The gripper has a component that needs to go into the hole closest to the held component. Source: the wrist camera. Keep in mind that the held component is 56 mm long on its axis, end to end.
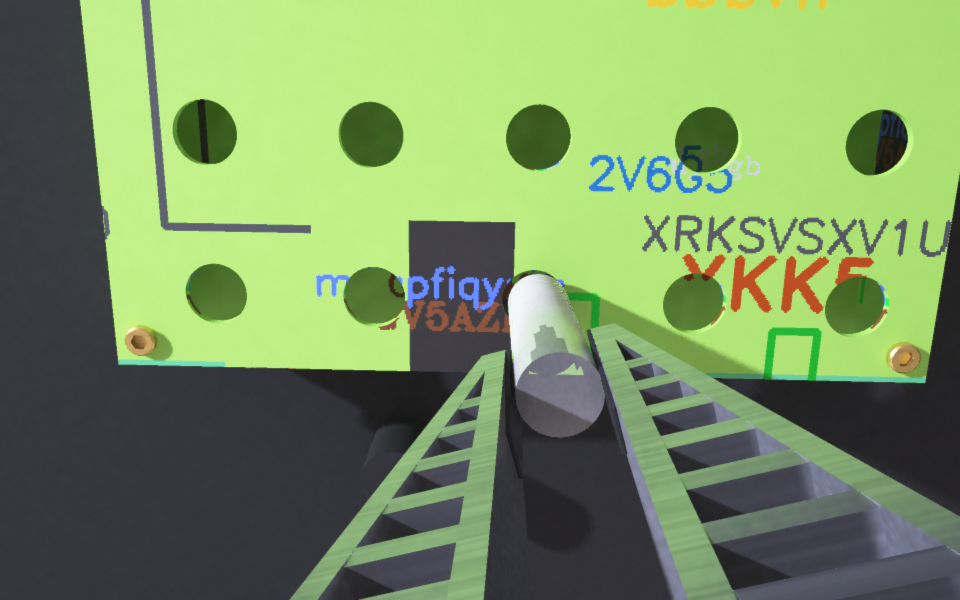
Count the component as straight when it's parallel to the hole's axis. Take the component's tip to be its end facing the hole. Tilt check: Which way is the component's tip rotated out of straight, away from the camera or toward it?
The tip is rotated 3° away from the camera.
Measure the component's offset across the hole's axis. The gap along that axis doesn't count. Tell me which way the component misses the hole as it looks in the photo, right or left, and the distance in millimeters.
Right, 1 millimeter
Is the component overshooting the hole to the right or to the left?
right
